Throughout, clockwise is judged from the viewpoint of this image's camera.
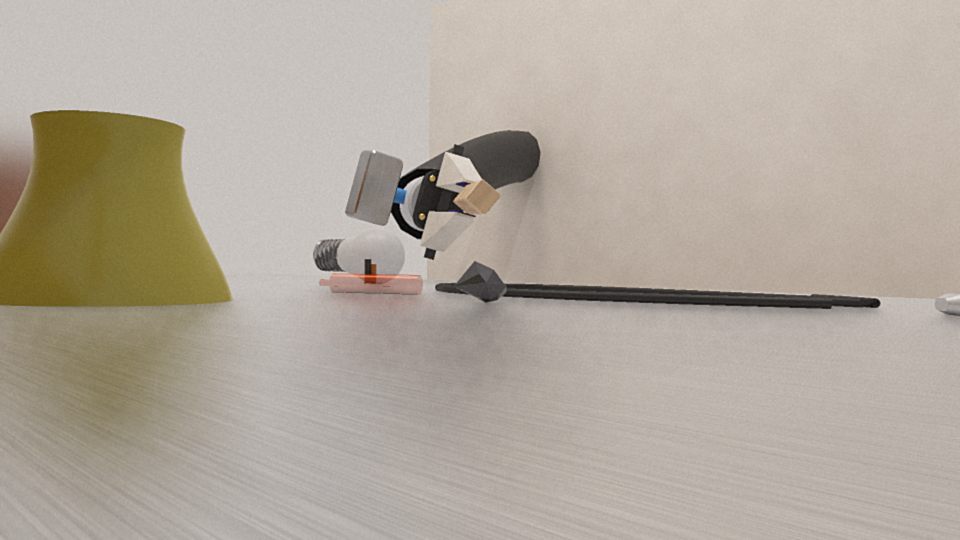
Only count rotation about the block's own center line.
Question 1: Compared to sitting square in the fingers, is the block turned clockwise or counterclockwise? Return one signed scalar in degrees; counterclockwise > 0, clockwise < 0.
-24
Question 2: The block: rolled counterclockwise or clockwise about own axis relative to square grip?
Clockwise
